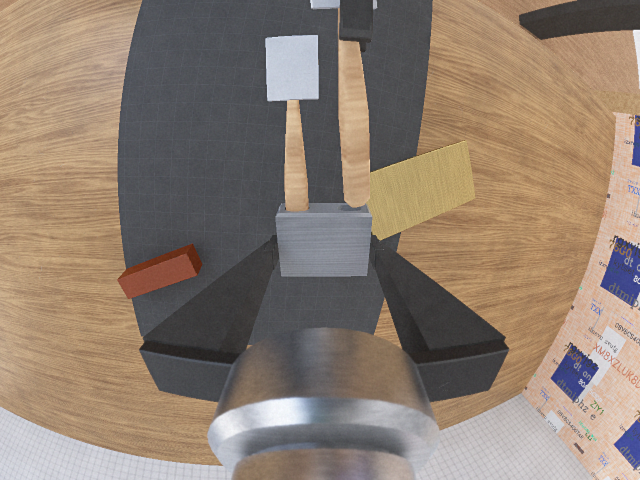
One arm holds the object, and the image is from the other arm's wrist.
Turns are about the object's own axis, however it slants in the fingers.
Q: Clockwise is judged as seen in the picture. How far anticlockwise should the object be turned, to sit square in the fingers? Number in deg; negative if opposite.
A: -16
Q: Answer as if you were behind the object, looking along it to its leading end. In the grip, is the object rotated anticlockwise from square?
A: yes
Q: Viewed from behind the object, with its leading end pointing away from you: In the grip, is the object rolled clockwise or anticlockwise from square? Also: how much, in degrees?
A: anticlockwise, 16 degrees
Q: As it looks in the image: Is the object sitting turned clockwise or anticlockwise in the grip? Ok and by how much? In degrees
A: anticlockwise, 16 degrees
